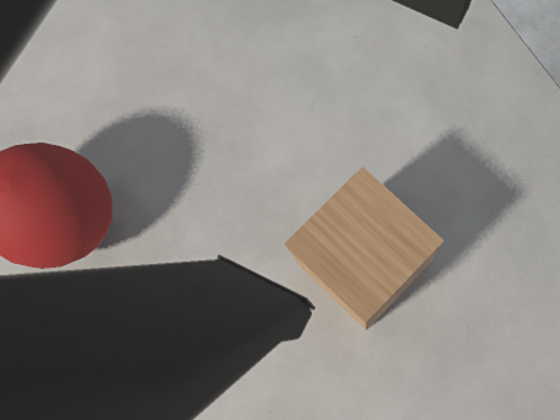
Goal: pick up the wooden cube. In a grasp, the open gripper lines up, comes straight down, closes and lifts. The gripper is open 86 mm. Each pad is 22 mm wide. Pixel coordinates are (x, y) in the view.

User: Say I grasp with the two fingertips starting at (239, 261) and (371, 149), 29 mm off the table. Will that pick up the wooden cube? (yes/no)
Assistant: no
